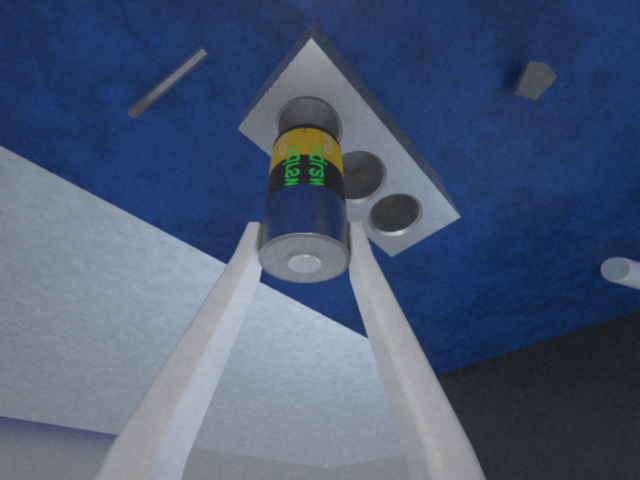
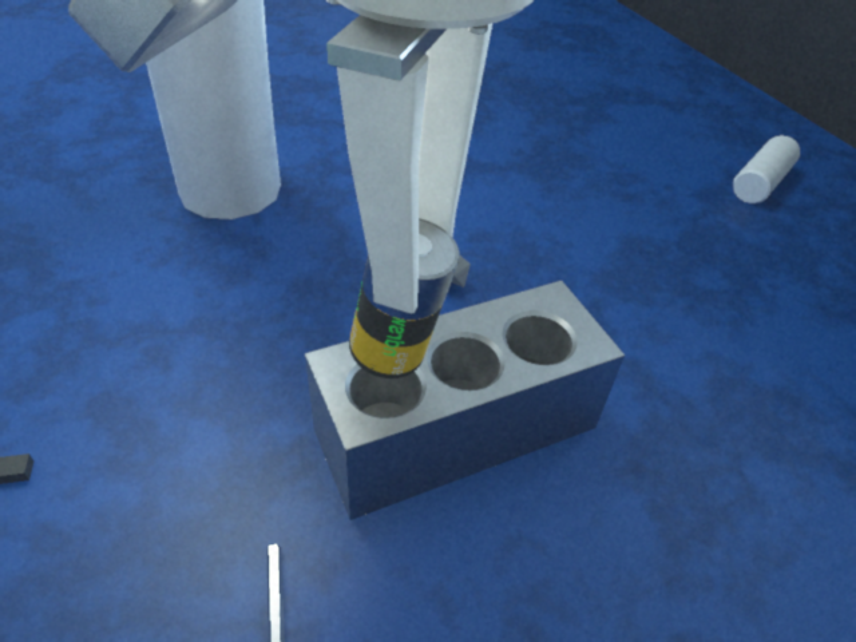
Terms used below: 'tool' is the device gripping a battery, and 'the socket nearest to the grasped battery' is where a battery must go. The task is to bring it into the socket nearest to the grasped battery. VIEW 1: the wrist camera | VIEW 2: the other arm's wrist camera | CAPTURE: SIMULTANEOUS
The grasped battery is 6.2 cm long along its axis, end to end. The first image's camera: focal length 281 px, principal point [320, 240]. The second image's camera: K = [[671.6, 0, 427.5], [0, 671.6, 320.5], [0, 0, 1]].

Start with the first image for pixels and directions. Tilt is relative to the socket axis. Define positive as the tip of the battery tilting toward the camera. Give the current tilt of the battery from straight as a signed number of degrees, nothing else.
10

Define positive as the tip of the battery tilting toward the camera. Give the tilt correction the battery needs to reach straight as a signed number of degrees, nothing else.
-10

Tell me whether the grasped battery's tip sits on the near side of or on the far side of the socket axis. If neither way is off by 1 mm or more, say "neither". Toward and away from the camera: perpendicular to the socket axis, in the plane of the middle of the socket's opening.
neither

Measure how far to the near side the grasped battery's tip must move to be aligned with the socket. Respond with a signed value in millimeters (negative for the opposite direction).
0

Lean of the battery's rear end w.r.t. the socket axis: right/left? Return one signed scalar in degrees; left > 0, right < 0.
-2

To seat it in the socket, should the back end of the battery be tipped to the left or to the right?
left

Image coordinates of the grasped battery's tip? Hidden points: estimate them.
[306, 154]

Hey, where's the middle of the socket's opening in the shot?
[308, 132]

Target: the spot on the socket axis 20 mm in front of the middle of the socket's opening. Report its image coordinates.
[307, 149]

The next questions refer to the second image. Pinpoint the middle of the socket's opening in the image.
[385, 385]

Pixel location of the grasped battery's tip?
[386, 348]

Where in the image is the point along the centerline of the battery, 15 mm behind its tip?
[393, 326]

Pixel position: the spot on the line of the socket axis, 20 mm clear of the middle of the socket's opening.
[386, 356]

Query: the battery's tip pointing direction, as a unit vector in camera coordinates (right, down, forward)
[-0.22, 0.64, 0.73]

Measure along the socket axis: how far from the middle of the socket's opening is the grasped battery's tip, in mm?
25 mm

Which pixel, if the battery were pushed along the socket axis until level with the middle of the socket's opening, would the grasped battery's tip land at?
[386, 385]

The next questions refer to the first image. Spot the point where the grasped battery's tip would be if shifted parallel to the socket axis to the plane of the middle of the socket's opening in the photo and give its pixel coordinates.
[308, 132]

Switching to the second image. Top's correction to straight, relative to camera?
3° away from the camera.

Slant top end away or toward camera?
away
